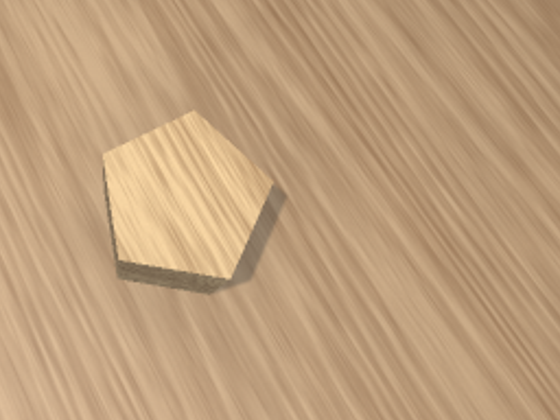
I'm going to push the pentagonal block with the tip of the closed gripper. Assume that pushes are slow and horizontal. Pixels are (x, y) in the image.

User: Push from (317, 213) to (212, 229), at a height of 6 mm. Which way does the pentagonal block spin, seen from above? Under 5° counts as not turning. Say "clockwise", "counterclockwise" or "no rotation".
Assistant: no rotation
